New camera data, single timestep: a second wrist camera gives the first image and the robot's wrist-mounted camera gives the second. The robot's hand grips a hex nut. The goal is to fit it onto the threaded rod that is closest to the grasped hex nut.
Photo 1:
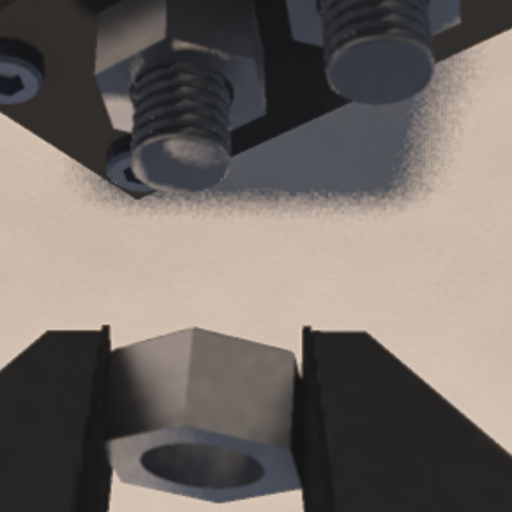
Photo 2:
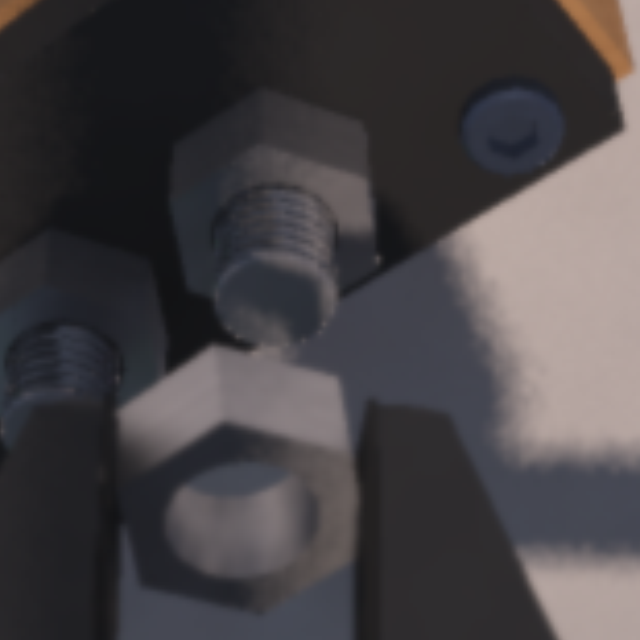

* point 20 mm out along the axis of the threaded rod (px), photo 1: (176, 416)
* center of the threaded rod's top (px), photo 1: (180, 167)
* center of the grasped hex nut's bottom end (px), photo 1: (210, 370)
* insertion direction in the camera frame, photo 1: [0.00, -0.74, 0.68]
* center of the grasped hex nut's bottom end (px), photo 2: (234, 442)
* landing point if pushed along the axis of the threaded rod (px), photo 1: (210, 184)
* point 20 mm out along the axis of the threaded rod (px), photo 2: (273, 525)
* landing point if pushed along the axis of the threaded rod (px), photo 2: (238, 273)
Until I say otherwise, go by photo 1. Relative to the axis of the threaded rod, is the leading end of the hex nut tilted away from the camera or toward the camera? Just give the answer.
toward
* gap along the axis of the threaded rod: 15.6 mm
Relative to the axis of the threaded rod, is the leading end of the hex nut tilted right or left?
right
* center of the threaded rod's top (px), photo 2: (274, 303)
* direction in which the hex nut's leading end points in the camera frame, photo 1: [0.09, -0.77, 0.64]
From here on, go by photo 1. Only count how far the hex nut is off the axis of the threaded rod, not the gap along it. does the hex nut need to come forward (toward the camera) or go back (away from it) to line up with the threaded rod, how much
forward, 2.3 mm
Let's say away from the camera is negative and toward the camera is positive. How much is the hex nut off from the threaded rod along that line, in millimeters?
-2.3 mm
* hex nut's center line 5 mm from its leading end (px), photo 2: (240, 500)
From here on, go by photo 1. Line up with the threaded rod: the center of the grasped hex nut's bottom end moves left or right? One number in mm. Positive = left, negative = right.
2.4
